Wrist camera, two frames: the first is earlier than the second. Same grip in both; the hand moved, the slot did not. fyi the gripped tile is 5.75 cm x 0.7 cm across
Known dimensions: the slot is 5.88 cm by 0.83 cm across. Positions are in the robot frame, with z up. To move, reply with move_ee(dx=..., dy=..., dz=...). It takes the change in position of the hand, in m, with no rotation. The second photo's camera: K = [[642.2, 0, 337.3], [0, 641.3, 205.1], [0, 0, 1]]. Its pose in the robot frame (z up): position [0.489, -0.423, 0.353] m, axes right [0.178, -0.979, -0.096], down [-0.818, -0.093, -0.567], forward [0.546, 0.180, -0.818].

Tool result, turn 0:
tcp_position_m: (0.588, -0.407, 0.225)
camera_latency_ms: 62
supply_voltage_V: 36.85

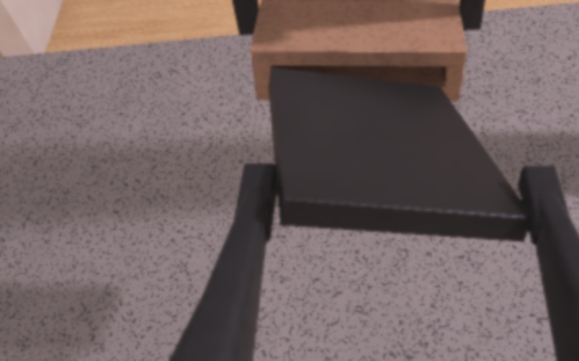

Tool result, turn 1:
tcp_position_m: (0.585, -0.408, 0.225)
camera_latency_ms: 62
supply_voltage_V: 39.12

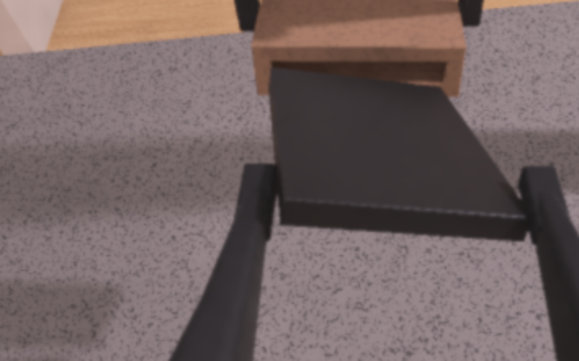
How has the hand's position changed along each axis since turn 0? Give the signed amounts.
(-0.003, -0.001, 0.000)
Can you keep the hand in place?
move_ee(dx=0.000, dy=0.000, dz=0.000)
